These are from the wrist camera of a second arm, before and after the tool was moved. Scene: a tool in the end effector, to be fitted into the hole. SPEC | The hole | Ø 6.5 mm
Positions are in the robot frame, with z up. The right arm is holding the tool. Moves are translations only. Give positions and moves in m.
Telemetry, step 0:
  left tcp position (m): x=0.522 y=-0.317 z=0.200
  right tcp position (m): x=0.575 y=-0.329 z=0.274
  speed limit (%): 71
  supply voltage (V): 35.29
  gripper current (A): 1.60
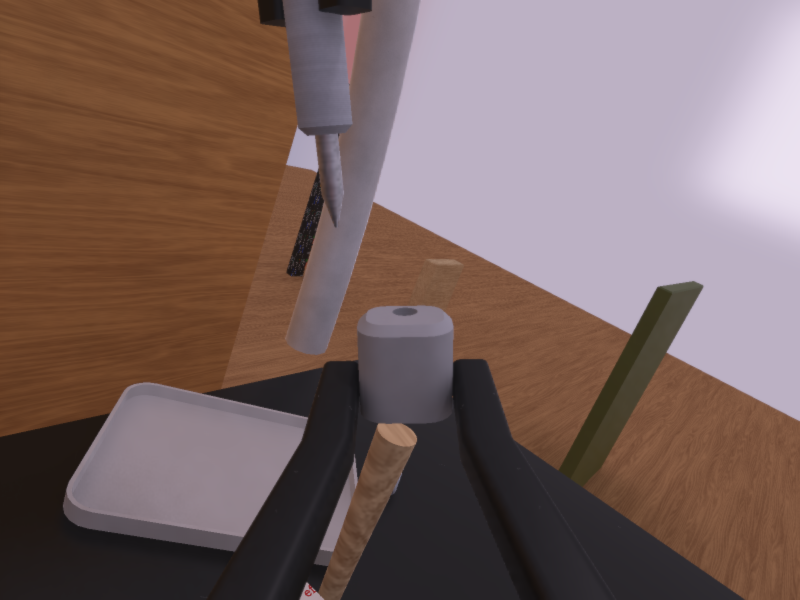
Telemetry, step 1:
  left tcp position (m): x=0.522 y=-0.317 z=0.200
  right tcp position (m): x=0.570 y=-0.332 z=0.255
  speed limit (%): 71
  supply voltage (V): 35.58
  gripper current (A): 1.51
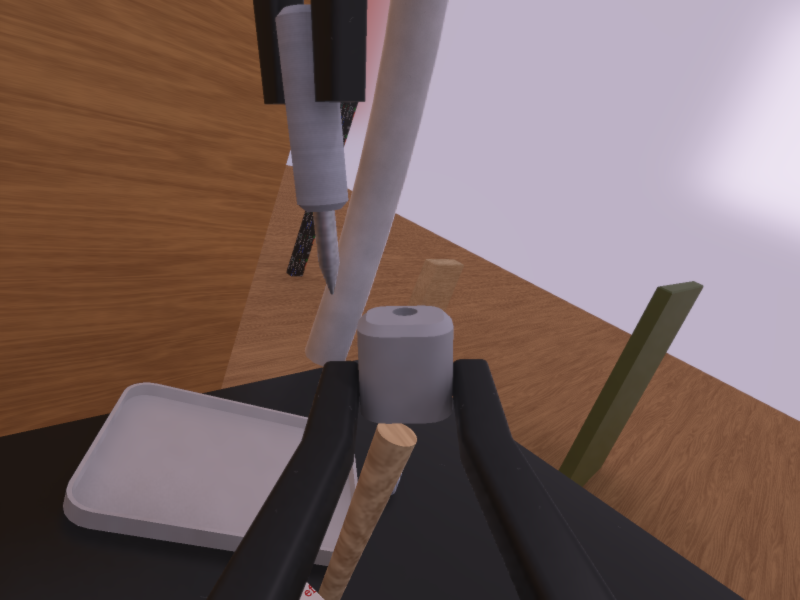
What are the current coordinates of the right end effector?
x=0.570 y=-0.332 z=0.255
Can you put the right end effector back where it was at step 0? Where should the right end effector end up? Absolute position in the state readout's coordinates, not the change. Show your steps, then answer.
Now at x=0.570 y=-0.332 z=0.255
Move by x=0.005 y=0.003 z=0.019
x: 0.570 + 0.005 = 0.575
y: -0.332 + 0.003 = -0.329
z: 0.255 + 0.019 = 0.274
Answer: x=0.575 y=-0.329 z=0.274
